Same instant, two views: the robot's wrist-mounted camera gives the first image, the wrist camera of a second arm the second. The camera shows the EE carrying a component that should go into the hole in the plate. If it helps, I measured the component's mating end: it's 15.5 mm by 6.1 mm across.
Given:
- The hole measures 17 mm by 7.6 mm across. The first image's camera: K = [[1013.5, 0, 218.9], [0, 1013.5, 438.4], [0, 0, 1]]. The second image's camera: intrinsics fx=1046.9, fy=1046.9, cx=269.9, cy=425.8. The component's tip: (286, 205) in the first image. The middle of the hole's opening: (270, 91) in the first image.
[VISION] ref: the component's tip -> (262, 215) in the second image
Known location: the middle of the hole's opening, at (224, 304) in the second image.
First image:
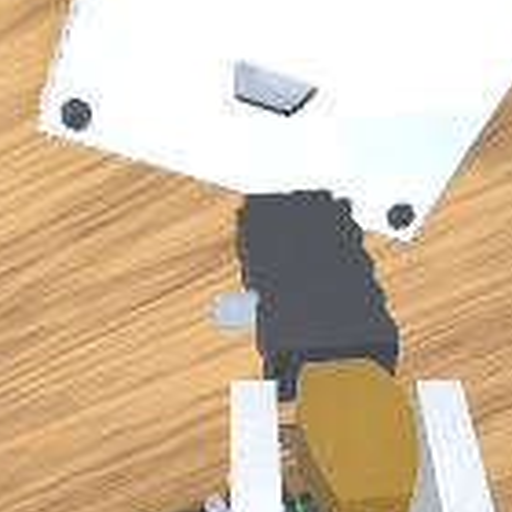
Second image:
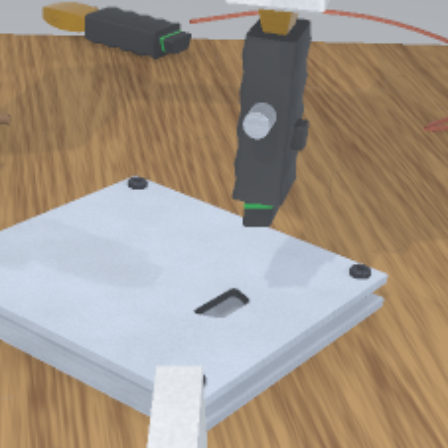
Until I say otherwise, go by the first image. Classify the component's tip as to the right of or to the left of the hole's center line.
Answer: left
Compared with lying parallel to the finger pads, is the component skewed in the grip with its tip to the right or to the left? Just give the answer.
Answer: left
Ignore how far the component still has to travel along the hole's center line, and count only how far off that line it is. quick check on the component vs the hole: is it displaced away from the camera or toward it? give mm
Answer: away from the camera, 6.9 mm
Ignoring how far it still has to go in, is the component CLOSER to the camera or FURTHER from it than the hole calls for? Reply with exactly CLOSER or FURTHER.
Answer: FURTHER
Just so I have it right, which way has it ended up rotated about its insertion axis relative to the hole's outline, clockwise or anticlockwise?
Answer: Anticlockwise
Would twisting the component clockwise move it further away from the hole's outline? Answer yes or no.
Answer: No
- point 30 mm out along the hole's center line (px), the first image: (299, 182)
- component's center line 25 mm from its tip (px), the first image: (312, 297)
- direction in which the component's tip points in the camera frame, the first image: [-0.12, -0.73, 0.67]
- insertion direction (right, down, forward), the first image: [-0.12, -0.73, 0.67]
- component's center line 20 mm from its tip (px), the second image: (269, 131)
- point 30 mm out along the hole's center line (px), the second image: (233, 190)
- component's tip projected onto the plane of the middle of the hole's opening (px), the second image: (253, 311)
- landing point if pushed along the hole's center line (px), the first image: (263, 128)
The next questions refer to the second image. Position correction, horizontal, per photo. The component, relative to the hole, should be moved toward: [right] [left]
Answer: Left
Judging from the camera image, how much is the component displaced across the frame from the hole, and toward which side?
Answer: 7.2 mm toward the right
